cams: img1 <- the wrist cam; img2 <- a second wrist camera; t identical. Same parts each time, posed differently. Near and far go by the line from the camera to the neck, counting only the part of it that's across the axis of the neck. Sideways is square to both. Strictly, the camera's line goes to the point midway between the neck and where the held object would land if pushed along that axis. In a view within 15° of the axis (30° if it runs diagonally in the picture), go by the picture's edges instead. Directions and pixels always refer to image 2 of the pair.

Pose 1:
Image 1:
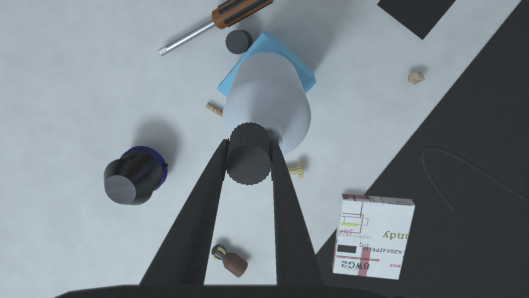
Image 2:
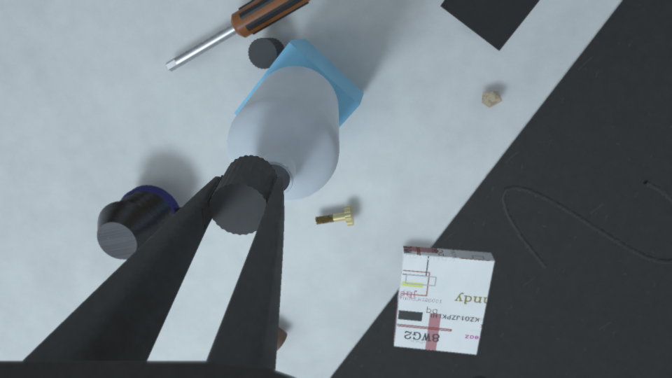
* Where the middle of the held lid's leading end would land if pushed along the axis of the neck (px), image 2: (251, 178)

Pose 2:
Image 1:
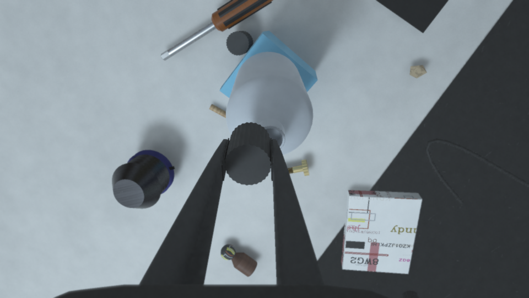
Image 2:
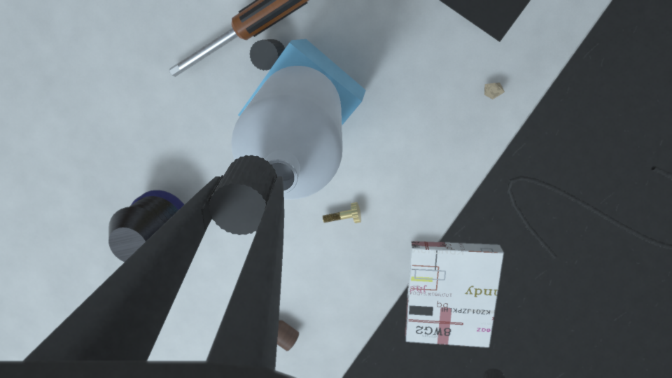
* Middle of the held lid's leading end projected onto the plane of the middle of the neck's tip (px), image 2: (253, 175)

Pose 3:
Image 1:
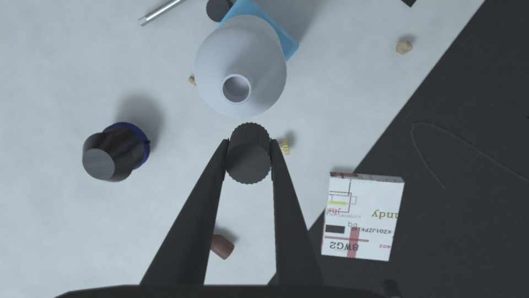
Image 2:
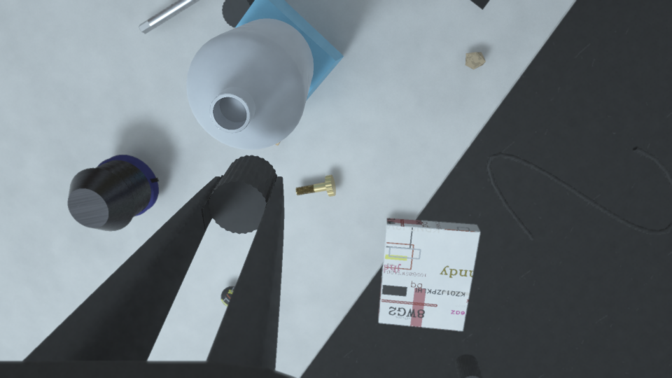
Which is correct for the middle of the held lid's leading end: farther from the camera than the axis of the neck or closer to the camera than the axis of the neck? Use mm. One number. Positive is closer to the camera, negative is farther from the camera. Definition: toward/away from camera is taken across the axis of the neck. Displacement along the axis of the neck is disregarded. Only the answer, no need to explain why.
-21
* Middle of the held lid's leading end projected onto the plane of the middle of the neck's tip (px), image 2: (253, 176)

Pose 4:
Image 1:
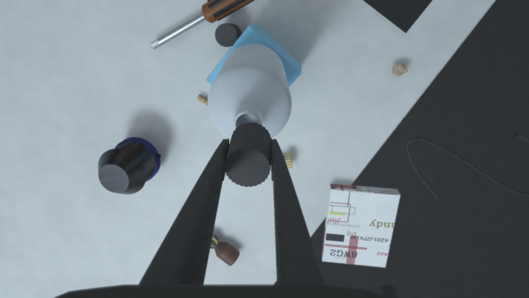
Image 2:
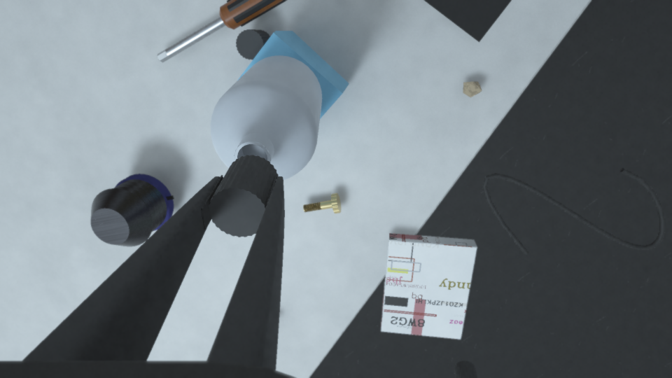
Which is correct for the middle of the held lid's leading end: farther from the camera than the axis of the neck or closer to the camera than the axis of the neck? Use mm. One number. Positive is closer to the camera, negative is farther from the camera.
-2
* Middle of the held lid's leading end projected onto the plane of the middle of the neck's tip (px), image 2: (259, 165)

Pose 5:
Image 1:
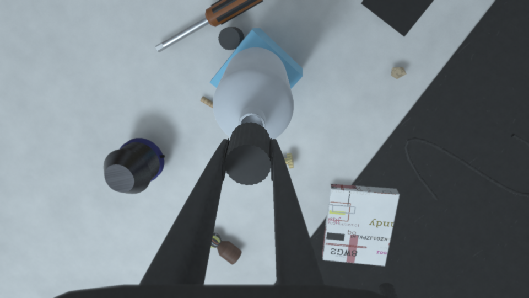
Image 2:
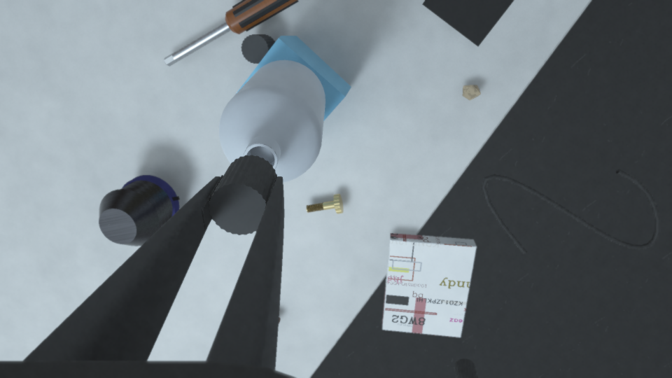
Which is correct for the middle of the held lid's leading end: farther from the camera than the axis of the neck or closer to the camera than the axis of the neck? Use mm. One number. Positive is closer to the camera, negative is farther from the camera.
0
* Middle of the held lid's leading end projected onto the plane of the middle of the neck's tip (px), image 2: (260, 159)
